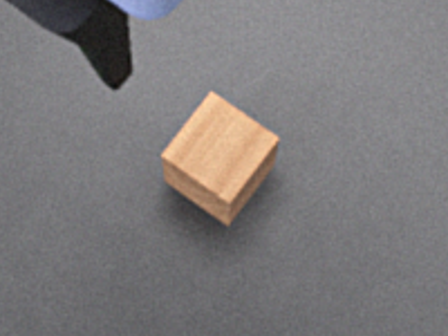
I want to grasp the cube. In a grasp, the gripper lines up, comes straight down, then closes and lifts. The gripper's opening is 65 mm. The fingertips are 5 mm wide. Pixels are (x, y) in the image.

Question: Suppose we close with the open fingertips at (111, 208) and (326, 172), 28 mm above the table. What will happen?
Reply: The fingers miss it, and close on air.
